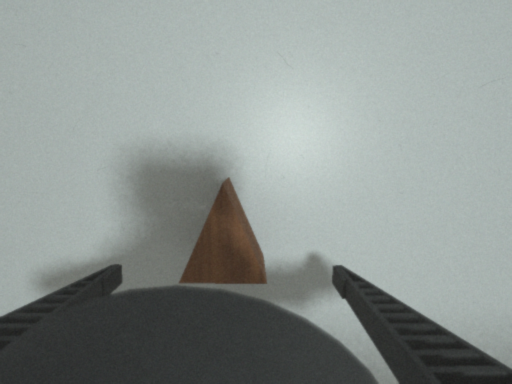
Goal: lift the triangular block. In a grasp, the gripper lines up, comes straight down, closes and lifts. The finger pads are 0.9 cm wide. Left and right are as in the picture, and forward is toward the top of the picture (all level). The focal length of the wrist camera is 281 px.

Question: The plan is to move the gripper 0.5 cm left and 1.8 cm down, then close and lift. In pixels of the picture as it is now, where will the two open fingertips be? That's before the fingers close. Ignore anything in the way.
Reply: (127, 260) and (312, 260)

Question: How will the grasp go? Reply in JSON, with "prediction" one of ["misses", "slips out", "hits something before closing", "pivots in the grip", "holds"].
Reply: {"prediction": "holds"}

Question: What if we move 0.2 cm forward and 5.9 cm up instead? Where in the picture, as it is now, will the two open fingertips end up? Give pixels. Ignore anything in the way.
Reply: (14, 361) and (398, 360)

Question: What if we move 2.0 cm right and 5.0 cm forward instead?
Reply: (161, 162) and (380, 165)

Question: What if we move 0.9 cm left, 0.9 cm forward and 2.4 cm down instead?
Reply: (124, 238) and (302, 239)
